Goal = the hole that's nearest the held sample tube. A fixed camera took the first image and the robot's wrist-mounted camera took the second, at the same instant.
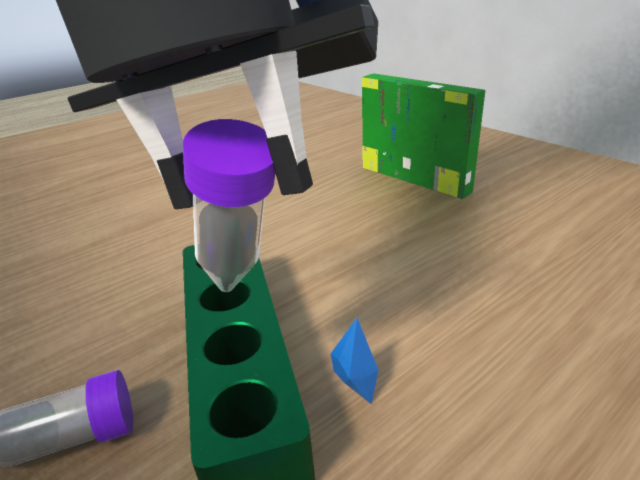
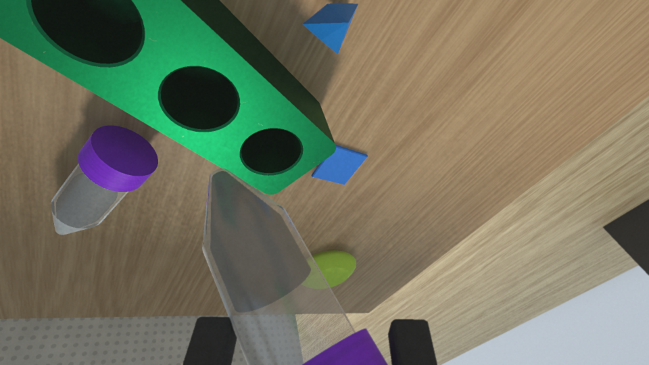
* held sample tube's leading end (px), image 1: (226, 286)
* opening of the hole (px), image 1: (232, 342)
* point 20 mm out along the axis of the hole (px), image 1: (225, 311)
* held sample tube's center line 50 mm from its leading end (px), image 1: (229, 203)
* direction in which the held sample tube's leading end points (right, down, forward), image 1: [-0.17, 0.69, 0.71]
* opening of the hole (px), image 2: (200, 101)
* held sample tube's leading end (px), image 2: (219, 175)
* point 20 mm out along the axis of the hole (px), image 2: (199, 133)
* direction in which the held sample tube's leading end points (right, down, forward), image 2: [-0.50, -0.73, 0.46]
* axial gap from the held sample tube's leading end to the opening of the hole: 39.1 mm
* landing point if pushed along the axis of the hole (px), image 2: (217, 106)
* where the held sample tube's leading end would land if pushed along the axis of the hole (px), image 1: (239, 349)
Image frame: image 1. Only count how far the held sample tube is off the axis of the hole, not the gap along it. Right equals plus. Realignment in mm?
-2.6 mm
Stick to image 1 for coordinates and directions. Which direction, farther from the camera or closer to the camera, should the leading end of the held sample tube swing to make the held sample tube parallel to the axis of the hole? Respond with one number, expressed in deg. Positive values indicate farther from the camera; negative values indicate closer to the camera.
-17
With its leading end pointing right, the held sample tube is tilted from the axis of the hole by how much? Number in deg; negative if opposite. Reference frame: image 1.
-8
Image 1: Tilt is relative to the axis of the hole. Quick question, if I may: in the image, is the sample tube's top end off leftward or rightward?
It is off 8° rightward.
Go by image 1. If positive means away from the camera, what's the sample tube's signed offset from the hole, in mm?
-6.0 mm
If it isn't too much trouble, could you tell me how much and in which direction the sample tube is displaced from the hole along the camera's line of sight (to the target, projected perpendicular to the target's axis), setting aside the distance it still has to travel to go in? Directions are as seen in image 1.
6.0 mm toward the camera
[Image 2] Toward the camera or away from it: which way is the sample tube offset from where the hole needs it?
Away
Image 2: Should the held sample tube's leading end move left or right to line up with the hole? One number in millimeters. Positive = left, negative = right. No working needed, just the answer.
6.4
